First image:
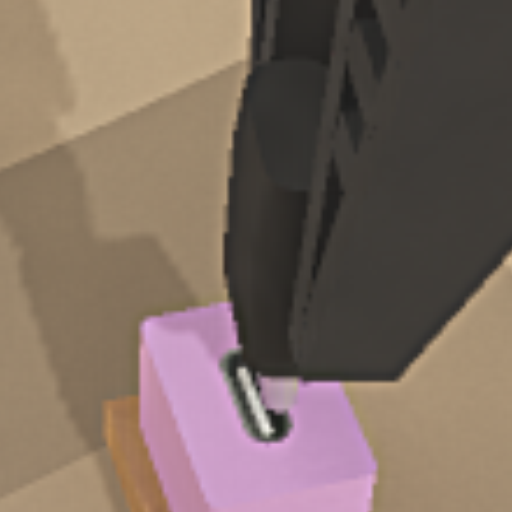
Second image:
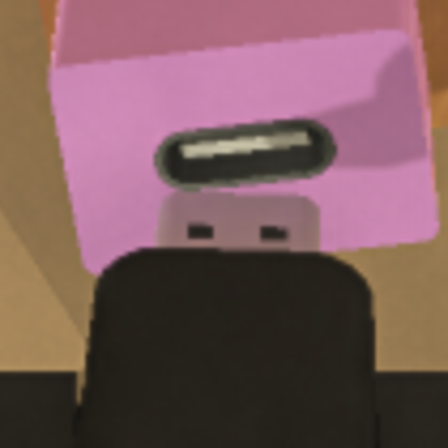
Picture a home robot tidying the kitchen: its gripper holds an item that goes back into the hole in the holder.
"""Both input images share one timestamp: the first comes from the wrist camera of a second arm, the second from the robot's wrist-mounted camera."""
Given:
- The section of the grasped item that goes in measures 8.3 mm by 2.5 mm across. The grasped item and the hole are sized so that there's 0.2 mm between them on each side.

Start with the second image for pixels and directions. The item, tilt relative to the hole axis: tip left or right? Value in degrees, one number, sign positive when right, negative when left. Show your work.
Tip at [239, 210]
10 mm back along its center line: [231, 347]
If it were straight, that would be at [236, 347]
The difference has a component of 4.9 px left
At about 20.93 px/mm, that's 4.9 / 20.93 = 0.2 mm
Its back end leans asin(0.2 / 10) = 1° that way, so its tip points right
So: 1

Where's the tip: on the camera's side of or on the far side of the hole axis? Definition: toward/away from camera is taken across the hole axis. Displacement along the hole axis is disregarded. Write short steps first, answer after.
The second image: tip at [239, 210], hole at [244, 154]
The first image: tip at [271, 369], hole at [255, 394]
Let g be the gap along the axis, d the offset away from the second image's camera, and s the offset to the right in the second image
s ≈ -0.2 mm
In the second image it looks 2.7 mm out along the axis: 0.6 g + 0.8 d = 2.7
In the first image it looks 1.1 mm across the axis (right is positive): 0.98 d - 0.22 s = 1.1
Solving: g = 3.1 mm, d = 1.1 mm
So: far side

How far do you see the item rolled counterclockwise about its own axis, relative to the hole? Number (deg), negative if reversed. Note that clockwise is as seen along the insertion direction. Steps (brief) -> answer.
Across its tip, its midline runs from [159, 208] to [320, 212]
Matched to the hole, that would run from [160, 217] to [319, 203]
So it's rolled about 8° clockwise
So: -8

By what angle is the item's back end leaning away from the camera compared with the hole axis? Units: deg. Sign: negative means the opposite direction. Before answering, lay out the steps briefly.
If it were straight, the item would be seen about 38° from end-on
It's seen about 38° from end-on
Its back end leans 38 - 38 = 0°
So: 0
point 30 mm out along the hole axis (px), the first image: [281, 110]
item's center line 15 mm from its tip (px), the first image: [287, 237]
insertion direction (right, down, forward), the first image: [0.05, 0.65, 0.76]
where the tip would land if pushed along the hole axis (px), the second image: [240, 171]
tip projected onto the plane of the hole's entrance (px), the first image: [269, 395]
